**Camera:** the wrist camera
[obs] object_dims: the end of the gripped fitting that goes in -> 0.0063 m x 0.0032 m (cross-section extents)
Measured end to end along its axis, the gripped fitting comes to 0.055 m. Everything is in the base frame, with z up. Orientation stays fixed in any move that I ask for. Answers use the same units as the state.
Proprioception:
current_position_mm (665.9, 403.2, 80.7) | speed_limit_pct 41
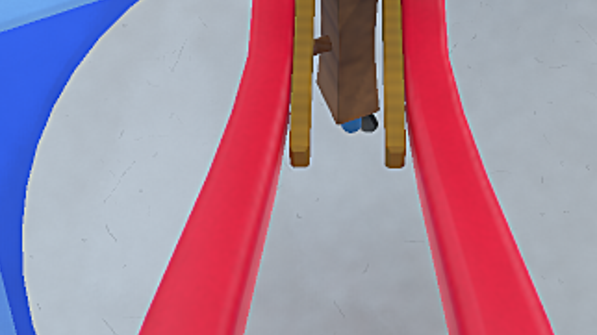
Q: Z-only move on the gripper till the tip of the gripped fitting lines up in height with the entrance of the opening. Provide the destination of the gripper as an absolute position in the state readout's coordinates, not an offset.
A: (665.9, 403.2, 55.1)
